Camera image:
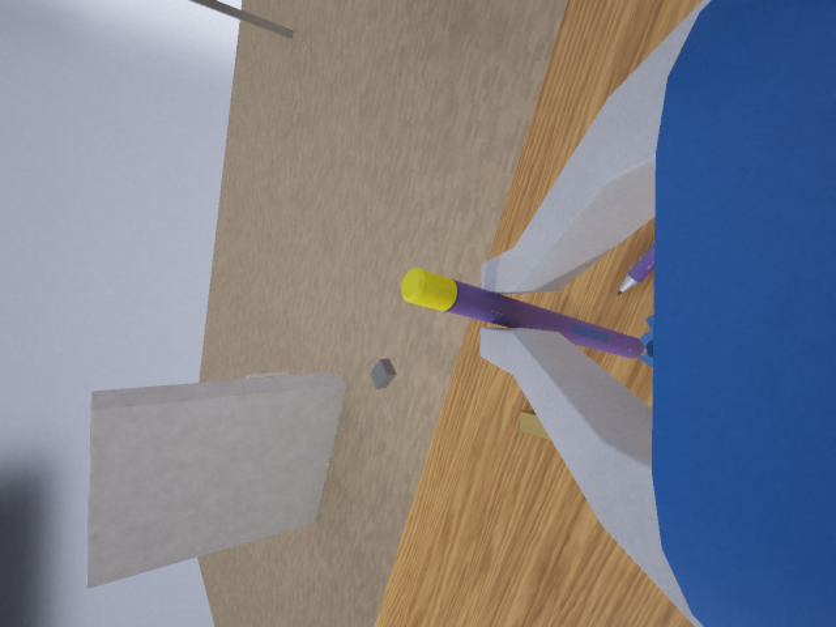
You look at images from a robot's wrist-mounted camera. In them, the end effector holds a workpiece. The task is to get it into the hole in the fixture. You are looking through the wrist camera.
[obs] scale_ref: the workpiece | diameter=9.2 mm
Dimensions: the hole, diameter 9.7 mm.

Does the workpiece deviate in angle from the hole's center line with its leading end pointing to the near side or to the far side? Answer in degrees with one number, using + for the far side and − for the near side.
3
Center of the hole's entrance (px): (656, 348)
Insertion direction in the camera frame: [0.80, 0.01, 0.60]
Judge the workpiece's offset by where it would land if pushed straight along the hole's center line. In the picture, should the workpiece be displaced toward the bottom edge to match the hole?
No
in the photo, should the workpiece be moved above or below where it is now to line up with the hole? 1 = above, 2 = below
1
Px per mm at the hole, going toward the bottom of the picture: 2.2
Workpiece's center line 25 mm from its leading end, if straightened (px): (617, 355)
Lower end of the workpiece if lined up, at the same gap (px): (647, 349)
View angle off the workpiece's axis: 25 deg
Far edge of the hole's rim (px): (646, 349)
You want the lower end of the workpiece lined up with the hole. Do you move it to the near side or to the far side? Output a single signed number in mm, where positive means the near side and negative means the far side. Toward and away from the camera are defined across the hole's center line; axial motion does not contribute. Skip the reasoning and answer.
0
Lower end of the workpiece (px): (647, 352)
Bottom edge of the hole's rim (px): (658, 359)
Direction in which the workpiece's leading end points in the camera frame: [0.77, 0.19, 0.61]
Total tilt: 10 deg
